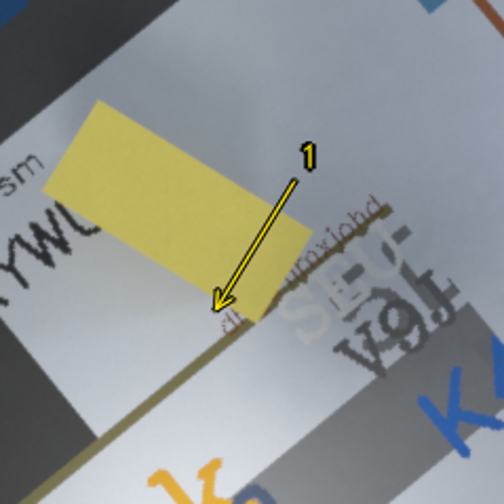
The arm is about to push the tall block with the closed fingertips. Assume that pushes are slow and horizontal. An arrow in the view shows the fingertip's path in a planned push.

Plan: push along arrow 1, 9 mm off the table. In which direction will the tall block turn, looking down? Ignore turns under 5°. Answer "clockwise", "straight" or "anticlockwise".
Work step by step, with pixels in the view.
The push goes from (294, 181) to (216, 309).
In the view, it goes mostly down.
The center of mass is at (172, 217). Projected to the push's height, it's at (170, 221).
The push's line passes right of the center of mass.
Pushing down, right of the center of mass, turns it clockwise.
Answer: clockwise
